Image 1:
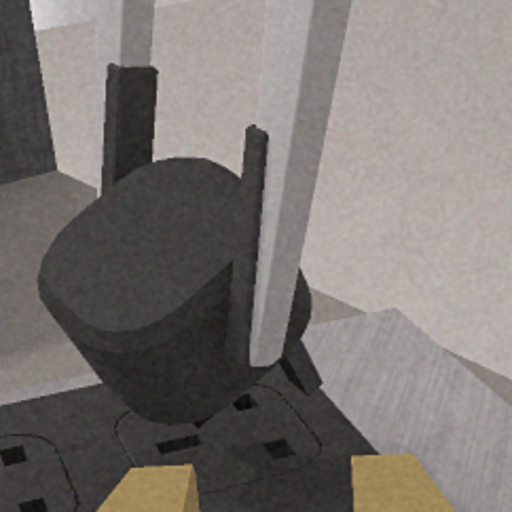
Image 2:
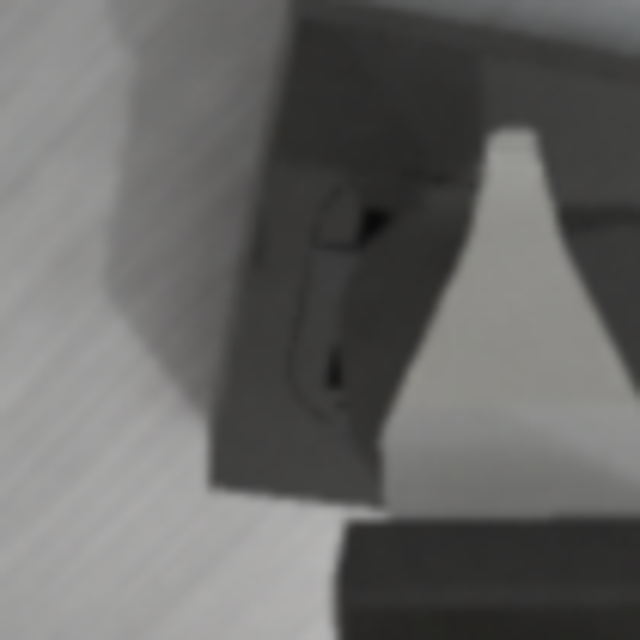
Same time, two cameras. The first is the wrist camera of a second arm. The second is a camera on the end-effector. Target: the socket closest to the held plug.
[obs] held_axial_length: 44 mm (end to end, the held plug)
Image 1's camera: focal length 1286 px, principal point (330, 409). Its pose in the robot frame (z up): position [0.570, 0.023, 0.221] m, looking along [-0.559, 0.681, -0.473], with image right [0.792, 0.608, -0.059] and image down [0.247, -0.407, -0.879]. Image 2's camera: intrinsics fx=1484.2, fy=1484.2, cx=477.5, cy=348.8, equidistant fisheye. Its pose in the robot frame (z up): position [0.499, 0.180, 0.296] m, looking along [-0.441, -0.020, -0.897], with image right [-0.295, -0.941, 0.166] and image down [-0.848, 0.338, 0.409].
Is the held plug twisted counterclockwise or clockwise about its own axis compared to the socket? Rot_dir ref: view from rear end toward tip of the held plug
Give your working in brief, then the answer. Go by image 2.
Across its tip, its midline runs from (381, 232) to (404, 428)
Matched to the socket, that would run from (402, 231) to (383, 431)
So it's rolled about 14° counterclockwise
Answer: counterclockwise
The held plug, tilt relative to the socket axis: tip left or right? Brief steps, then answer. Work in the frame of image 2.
Tip at (392, 331)
10 mm back along its center line: (432, 340)
If it were straight, that would be at (401, 361)
The difference has a component of 35.9 px right
At about 7.43 px/mm, that's 35.9 / 7.43 = 4.8 mm
Its rear end leans asin(4.8 / 10) = 29° that way, so its tip points left
Answer: left
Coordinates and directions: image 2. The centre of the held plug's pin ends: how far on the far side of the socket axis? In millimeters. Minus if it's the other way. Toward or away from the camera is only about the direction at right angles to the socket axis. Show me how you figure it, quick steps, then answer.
Image 2: tip at (392, 331), socket at (421, 310)
Image 1: tip at (236, 386), socket at (215, 435)
Let g be the gap along the axis, d the offset away from image 2's camera, and s the offset to the right in image 2
s ≈ -4.8 mm
In image 2 it looks 1.5 mm out along the axis: 0.41 g + 0.91 d + 0.02 s = 1.5
In image 1 it looks 9.1 mm out along the axis: 0.88 g + 0.36 d - 0.32 s = 9.1
Solving: g = 9.7 mm, d = -2.6 mm
Answer: -2.6
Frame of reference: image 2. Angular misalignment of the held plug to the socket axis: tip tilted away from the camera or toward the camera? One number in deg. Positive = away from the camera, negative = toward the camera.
+7
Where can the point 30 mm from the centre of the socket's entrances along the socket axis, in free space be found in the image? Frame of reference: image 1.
(199, 297)
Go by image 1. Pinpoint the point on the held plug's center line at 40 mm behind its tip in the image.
(157, 256)
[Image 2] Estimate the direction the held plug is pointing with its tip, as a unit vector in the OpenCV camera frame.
[-0.58, -0.12, 0.81]
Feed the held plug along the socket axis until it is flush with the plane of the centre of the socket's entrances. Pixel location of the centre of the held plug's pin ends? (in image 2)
(385, 305)
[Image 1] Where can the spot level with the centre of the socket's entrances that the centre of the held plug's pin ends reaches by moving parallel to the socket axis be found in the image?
(241, 429)
